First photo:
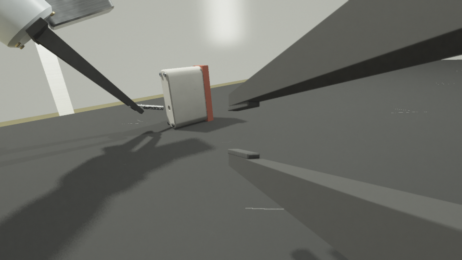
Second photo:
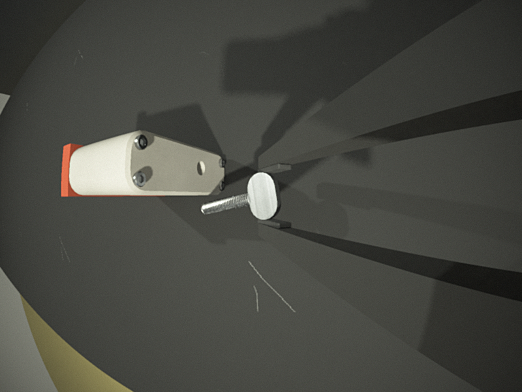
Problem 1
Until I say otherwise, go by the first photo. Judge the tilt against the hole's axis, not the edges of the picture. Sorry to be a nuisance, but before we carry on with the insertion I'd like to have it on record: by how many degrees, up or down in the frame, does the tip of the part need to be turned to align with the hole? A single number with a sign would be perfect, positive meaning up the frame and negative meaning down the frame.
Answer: +13.5°
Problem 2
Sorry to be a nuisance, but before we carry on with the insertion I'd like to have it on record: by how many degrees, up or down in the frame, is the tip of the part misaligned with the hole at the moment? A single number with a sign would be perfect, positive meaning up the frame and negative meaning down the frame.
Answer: -13.5°
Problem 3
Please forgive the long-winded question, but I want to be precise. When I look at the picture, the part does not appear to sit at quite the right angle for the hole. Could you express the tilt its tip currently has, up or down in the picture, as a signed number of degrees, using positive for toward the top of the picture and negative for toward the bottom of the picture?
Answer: -13.5°
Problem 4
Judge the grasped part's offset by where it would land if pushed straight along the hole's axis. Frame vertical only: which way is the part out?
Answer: Toward the top
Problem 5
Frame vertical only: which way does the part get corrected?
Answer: Toward the bottom
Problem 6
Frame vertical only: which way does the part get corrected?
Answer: Toward the bottom
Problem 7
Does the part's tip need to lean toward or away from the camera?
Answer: It needs to lean toward the camera.
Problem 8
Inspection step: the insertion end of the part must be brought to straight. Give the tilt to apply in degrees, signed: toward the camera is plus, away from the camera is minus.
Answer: 13.7°
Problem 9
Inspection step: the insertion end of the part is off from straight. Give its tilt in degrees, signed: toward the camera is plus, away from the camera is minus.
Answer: -13.7°
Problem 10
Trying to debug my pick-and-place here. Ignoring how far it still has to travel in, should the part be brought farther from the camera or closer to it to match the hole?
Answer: Closer
